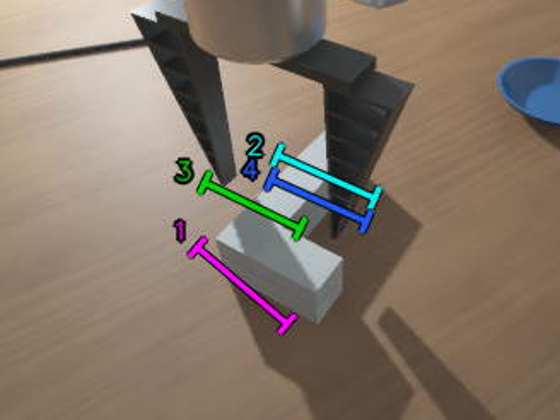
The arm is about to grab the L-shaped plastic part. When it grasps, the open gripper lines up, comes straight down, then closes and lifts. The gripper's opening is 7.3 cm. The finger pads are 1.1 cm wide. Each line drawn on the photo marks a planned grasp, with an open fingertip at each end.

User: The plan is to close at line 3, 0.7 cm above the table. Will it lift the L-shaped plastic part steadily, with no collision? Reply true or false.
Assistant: false
